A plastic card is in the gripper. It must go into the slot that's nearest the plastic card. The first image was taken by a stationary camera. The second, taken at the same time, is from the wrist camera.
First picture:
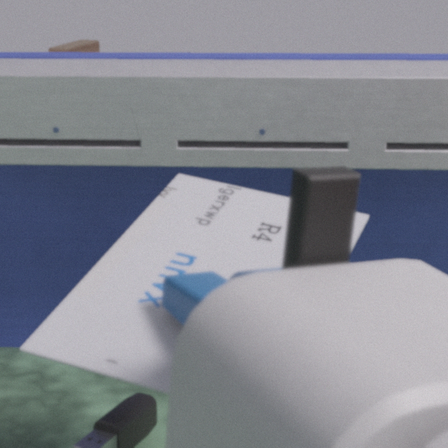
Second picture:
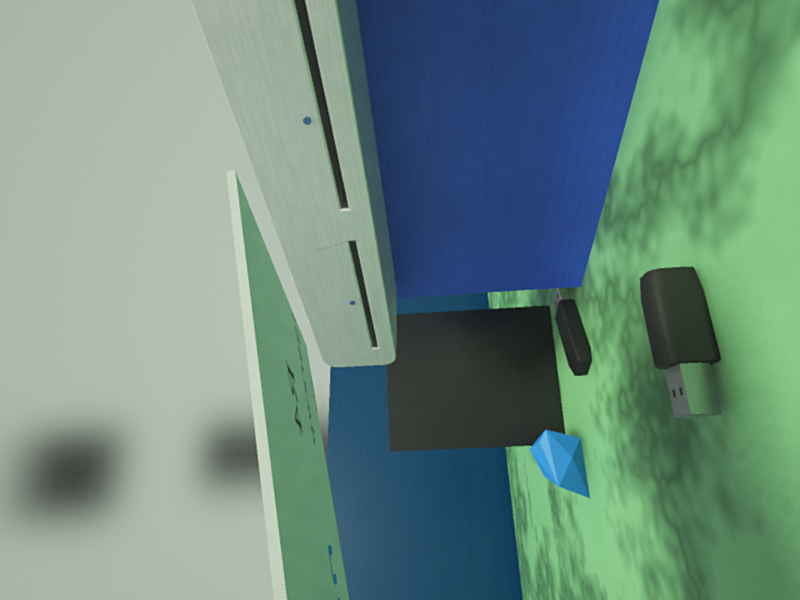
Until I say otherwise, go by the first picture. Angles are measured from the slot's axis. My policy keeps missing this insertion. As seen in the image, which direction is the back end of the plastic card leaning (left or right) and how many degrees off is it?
Left, 18 degrees
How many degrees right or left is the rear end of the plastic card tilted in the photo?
18° left.
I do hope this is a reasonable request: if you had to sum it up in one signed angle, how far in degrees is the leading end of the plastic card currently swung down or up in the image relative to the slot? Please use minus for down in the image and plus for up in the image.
+12°
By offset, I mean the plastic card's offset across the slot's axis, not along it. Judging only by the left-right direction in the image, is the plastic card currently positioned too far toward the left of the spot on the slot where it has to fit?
No
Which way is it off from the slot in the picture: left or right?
Right
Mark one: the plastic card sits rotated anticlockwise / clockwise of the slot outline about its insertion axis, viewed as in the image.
clockwise
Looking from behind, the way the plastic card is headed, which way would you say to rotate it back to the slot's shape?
Counterclockwise.
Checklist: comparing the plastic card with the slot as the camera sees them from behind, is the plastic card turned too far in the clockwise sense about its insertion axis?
Yes
